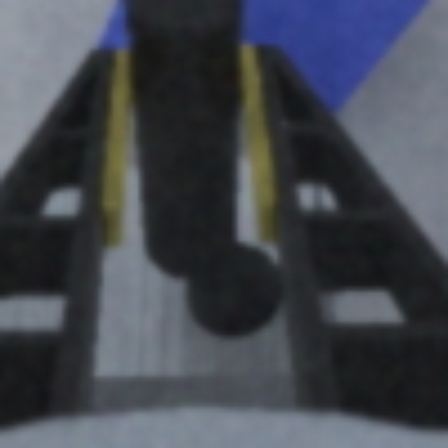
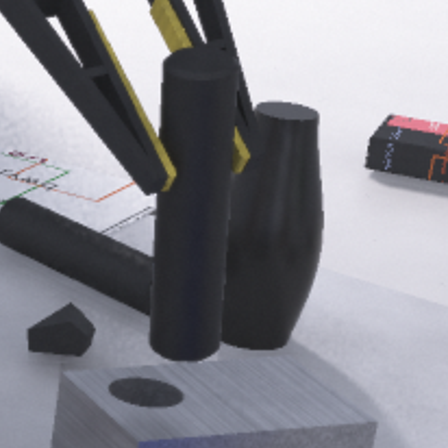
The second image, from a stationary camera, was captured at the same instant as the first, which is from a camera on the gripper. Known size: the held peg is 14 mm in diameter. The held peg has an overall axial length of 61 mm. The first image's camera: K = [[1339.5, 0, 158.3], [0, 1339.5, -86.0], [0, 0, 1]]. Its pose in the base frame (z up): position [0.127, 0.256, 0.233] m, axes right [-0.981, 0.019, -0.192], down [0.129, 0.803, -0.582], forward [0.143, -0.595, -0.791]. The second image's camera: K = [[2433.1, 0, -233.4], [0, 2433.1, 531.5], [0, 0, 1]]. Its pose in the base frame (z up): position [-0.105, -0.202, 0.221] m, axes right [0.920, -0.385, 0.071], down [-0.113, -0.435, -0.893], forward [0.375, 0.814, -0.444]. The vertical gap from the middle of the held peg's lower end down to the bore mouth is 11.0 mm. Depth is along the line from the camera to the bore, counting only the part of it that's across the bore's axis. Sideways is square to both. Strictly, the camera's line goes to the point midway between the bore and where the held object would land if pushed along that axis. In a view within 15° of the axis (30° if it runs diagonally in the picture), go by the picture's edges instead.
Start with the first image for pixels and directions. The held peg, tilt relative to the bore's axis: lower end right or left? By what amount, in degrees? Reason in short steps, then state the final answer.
Lower end at (190, 240)
50 mm back along its center line: (185, 44)
If it were straight, that would be at (118, 78)
The difference has a component of 75.6 px right
At about 8.26 px/mm, that's 75.6 / 8.26 = 9.2 mm
Its back end leans asin(9.2 / 50) = 11° that way, so its lower end points left
Answer: Left, 11°
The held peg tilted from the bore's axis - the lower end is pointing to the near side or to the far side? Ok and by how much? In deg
Near side, 1°
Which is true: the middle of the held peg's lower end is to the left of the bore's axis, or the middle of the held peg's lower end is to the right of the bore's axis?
Left
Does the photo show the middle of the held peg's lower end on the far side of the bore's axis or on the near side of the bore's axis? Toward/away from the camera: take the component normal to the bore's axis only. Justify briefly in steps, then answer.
The first image: lower end at (190, 240), bore at (233, 289)
The second image: lower end at (184, 347), bore at (146, 392)
Let g be the gap along the axis, d the offset away from the first image's camera, and s the offset to the right in the first image
s ≈ -3.2 mm
In the first image it looks 9.0 mm out along the axis: 0.37 g + 0.93 d + 0.02 s = 9.0
In the second image it looks 10.0 mm out along the axis: 0.93 g - 0.22 d - 0.3 s = 10.0
Solving: g = 11.0 mm, d = 5.4 mm
Answer: Far side
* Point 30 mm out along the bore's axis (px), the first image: (201, 210)
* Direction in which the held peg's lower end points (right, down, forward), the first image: [0.03, 0.66, 0.75]
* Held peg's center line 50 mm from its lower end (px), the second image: (197, 116)
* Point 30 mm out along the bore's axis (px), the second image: (167, 252)
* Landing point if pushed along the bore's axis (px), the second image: (176, 397)
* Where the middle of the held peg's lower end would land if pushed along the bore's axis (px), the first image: (202, 267)
